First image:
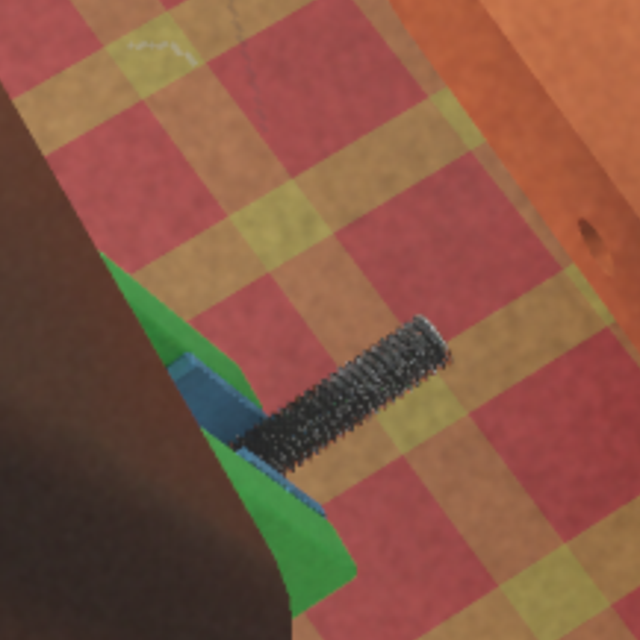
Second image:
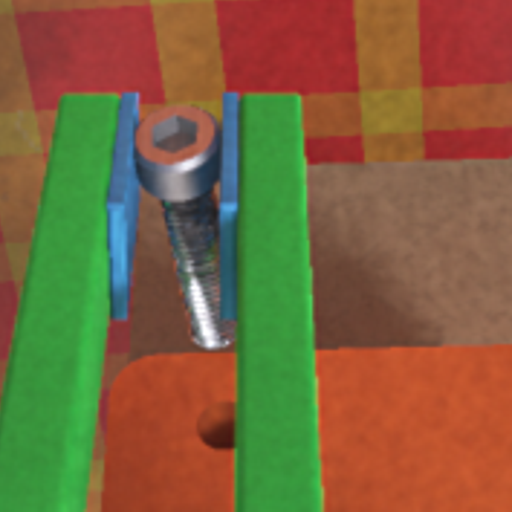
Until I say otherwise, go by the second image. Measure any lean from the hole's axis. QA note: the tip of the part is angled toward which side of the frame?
Right
